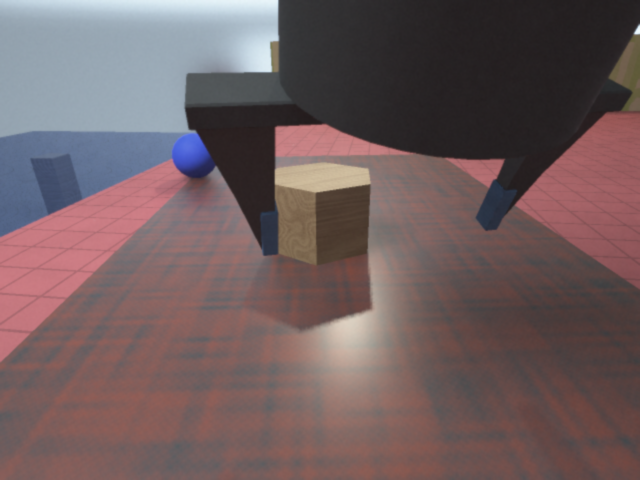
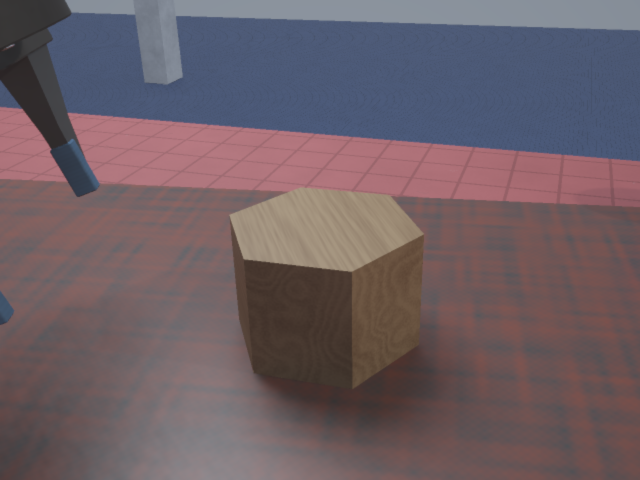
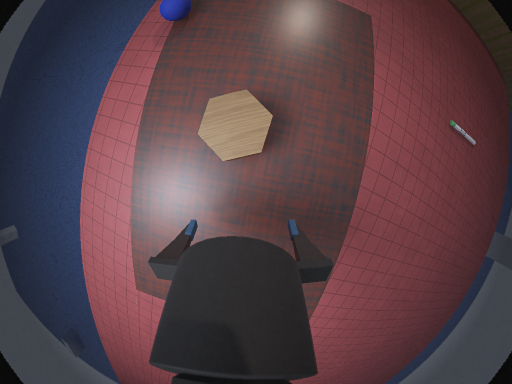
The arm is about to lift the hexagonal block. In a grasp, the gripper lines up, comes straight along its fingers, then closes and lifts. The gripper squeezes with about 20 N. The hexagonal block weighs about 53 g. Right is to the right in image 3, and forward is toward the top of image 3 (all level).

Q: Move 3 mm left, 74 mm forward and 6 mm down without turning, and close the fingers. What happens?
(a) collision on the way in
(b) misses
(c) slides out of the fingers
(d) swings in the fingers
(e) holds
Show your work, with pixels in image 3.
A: Open fingertips: (192, 133) and (284, 131)
Their height above the table: 30 mm
Way in: clear.
The fingers overlap it by 9 mm from their tips.
Width at the pads: 54 mm
Once gripped, the pads press on it about 10° from head-on.
Weight: about 53 g
Center of mass: (236, 128)
The pads can hold that.
Answer: e

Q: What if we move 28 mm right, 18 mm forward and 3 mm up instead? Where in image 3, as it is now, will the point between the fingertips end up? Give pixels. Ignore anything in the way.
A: (276, 202)

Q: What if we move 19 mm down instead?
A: (243, 216)

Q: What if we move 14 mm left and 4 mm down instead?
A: (225, 221)

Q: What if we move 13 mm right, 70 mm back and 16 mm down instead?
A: (257, 281)

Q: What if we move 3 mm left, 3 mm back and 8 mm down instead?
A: (239, 223)

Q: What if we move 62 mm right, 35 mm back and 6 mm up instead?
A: (313, 261)

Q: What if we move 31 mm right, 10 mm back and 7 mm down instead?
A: (278, 231)

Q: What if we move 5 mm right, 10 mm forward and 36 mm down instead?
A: (249, 202)
